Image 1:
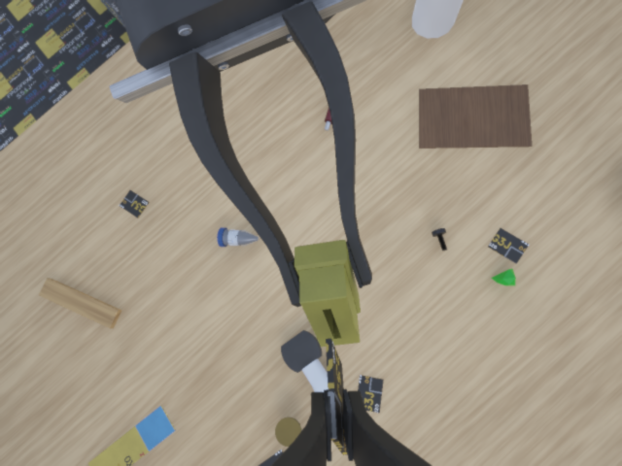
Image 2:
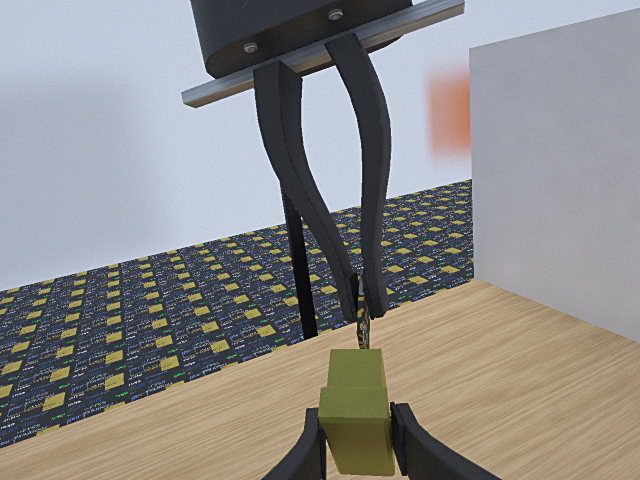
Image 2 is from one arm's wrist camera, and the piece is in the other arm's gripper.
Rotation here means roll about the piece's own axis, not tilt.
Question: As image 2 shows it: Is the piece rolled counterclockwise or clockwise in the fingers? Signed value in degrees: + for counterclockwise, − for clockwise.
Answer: -11
